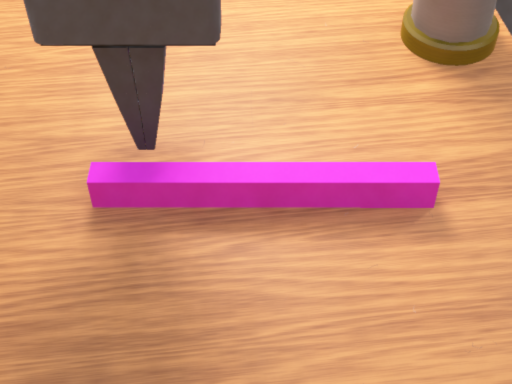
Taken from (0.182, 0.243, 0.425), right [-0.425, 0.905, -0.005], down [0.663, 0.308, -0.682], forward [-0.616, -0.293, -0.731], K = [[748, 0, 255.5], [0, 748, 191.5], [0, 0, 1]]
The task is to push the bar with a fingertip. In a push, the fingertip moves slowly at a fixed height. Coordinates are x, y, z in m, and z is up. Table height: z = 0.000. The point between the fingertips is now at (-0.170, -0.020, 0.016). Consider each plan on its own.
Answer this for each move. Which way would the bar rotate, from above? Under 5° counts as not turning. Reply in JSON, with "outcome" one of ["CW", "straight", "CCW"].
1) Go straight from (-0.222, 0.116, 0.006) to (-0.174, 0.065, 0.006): {"outcome": "straight"}
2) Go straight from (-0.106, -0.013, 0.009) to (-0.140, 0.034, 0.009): {"outcome": "straight"}
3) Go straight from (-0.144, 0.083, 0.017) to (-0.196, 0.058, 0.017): {"outcome": "CW"}
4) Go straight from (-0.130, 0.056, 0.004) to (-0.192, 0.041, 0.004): {"outcome": "CW"}
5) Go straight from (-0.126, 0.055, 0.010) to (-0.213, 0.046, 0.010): {"outcome": "CW"}
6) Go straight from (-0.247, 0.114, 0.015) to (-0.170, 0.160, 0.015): {"outcome": "CW"}
